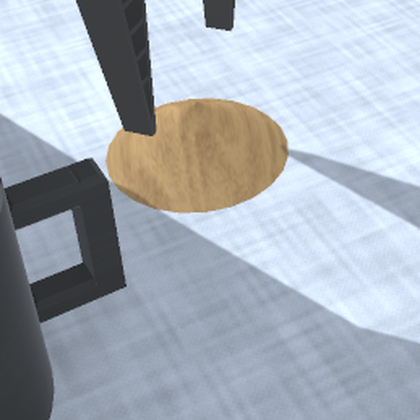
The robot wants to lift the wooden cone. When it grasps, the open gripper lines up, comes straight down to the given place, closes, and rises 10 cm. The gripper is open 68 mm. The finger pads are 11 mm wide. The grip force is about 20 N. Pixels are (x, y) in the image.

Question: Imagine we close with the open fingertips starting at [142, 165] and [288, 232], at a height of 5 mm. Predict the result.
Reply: A finger hits the wooden cone on the way in.
